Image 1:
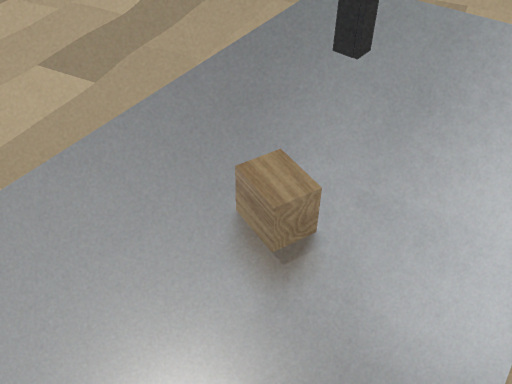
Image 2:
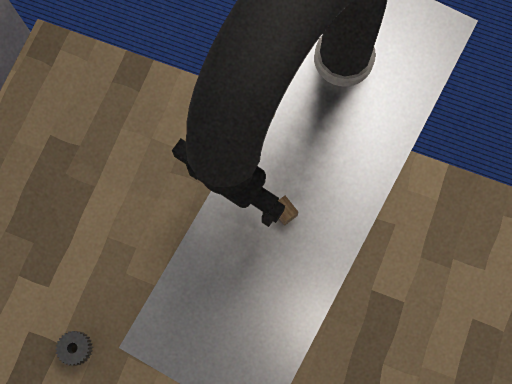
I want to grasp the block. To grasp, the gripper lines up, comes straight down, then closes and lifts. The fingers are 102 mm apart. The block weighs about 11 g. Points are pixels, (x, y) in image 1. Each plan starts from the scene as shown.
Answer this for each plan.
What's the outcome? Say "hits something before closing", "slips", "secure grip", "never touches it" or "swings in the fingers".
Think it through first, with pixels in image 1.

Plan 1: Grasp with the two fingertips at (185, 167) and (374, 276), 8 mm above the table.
Way in: clear.
The fingers overlap it by 18 mm from their tips.
Width at the pads: 32 mm
Once gripped, the pads press on it about 10° from head-on.
Weight: about 11 g
Center of mass: (276, 199), 7 mm horizontally from the middle of where it's gripped
The pads can hold that.
Answer: secure grip

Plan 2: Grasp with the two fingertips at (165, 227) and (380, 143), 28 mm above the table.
Way in: clear.
Between the pads: nothing. They close 2 mm short of it.
Answer: never touches it

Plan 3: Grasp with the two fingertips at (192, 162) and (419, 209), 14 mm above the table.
Way in: clear.
The fingers overlap it by 12 mm from their tips.
They meet a corner or a slope.
That's too steep for friction to hold.
Answer: slips

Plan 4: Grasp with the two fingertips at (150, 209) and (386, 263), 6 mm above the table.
Way in: clear.
The fingers overlap it by 19 mm from their tips.
They meet a corner or a slope.
That's too steep for friction to hold.
Answer: slips

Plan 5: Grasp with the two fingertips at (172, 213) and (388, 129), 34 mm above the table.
Way in: clear.
Between the pads: nothing. They close 8 mm short of it.
Answer: never touches it
